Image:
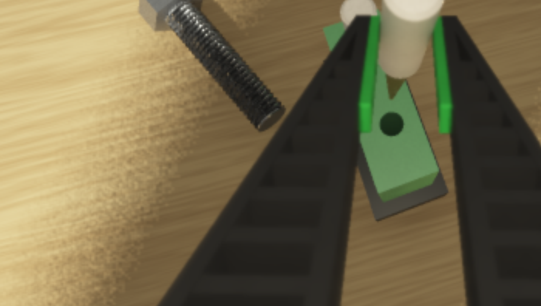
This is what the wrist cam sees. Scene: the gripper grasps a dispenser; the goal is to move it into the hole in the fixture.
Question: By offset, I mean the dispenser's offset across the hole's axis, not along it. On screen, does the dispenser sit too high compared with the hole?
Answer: Yes

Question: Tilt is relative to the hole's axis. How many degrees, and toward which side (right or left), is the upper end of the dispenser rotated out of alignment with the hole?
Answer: 3° to the right

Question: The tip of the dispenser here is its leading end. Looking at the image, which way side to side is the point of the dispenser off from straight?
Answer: Left

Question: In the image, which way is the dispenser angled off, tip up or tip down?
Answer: Tip up

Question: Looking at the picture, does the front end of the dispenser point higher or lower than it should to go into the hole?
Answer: higher

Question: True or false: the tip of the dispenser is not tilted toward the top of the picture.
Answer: False
